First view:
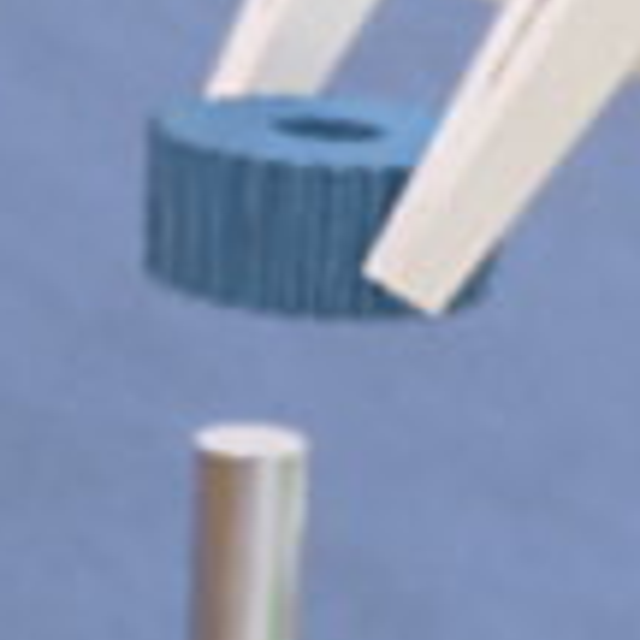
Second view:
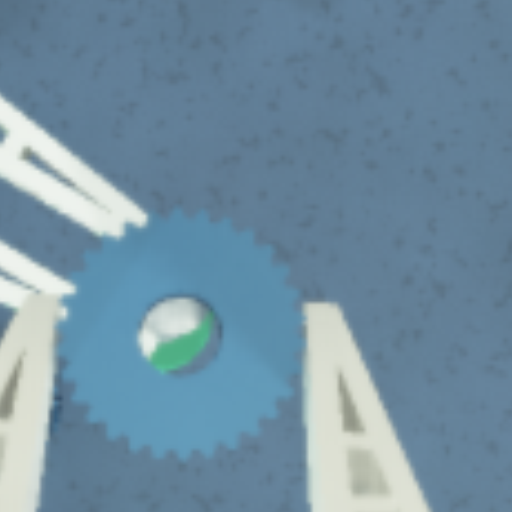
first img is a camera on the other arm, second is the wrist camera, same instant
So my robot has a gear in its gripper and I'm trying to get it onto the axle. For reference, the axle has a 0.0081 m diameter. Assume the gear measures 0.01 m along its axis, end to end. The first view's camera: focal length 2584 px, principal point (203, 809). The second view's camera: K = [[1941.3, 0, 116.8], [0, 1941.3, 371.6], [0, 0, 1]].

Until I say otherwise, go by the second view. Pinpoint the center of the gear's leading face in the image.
(180, 337)
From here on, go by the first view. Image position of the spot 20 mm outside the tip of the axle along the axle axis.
(266, 164)
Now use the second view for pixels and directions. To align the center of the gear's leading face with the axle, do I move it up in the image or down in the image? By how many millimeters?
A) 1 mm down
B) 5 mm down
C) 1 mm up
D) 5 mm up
D
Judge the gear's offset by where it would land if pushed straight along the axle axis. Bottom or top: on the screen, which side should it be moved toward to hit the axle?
top
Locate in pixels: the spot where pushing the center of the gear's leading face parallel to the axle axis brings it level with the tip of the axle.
(175, 339)
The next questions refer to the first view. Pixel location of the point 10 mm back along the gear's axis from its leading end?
(327, 135)
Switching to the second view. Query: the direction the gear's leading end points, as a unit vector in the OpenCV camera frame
[0.03, 0.01, 1.00]
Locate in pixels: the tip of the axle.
(176, 297)
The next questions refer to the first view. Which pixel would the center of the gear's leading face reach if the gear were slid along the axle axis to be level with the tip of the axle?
(306, 435)
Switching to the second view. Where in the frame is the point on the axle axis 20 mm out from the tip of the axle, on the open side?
(184, 289)
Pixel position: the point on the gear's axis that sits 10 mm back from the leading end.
(180, 334)
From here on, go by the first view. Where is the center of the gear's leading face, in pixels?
(316, 274)
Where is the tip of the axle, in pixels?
(251, 441)
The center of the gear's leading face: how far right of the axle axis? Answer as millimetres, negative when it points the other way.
4
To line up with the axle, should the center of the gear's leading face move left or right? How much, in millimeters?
left, 4 mm
